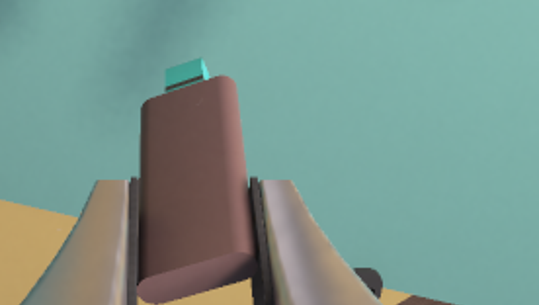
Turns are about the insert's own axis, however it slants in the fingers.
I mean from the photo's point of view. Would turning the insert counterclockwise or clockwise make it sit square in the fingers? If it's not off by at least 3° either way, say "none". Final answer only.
Clockwise
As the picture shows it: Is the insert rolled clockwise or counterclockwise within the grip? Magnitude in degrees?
Counterclockwise, 22°
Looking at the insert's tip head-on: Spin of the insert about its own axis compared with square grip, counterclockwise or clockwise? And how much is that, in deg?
Clockwise, 22°
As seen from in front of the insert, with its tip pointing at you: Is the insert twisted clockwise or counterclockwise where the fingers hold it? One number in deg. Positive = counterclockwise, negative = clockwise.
-22
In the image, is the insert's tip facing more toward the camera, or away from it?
Away
